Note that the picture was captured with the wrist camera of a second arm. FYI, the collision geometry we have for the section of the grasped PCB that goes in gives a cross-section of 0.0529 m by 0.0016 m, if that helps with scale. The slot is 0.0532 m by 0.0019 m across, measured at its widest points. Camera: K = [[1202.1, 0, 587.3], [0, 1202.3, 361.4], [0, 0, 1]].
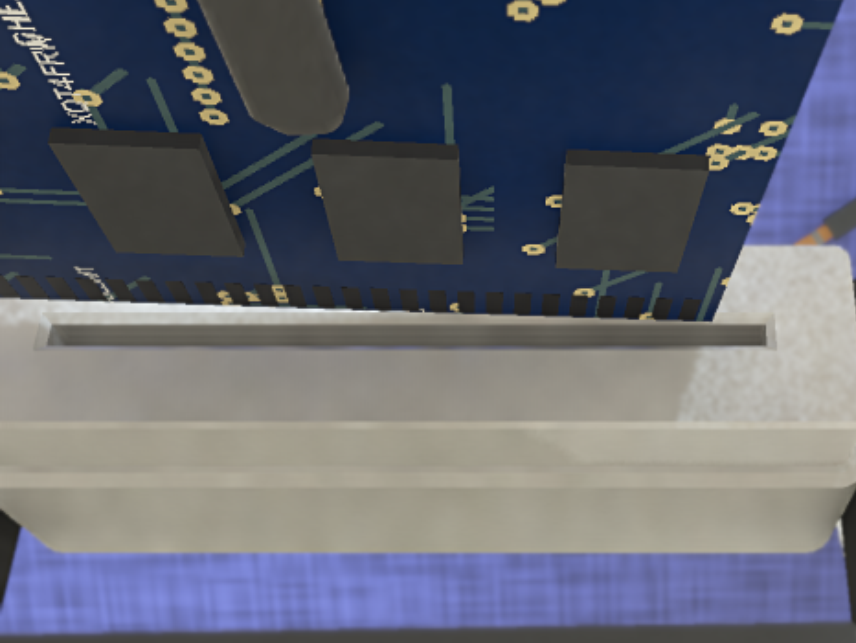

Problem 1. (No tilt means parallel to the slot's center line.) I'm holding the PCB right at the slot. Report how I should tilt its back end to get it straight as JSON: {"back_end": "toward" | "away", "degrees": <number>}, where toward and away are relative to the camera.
{"back_end": "away", "degrees": 6}
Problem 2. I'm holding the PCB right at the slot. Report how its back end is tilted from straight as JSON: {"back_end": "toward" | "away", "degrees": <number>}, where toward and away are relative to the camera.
{"back_end": "toward", "degrees": 6}
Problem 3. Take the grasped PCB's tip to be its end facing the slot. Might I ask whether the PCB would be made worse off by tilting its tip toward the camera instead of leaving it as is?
No
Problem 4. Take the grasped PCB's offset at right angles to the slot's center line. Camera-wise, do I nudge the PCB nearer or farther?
nearer
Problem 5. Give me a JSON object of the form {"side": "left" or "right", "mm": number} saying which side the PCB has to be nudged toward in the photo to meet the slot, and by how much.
{"side": "right", "mm": 3.2}
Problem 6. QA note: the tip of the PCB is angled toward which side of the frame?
Left
